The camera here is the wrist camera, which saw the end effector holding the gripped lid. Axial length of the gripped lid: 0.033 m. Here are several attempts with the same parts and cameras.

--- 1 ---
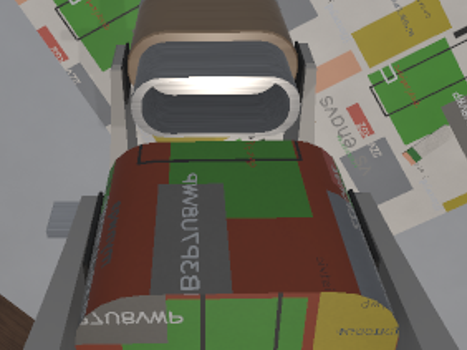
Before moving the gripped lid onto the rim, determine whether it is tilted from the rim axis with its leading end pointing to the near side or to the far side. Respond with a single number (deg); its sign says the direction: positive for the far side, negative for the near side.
0
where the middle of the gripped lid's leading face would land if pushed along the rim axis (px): x=217, y=108
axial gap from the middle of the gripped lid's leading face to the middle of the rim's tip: 26.5 mm

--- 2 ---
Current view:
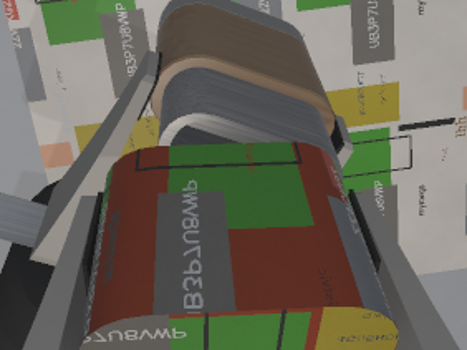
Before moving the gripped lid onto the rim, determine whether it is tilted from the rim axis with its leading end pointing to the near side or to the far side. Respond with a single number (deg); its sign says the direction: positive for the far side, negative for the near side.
-5
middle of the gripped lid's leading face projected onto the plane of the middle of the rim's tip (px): x=220, y=158
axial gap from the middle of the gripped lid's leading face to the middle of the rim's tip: 7.7 mm
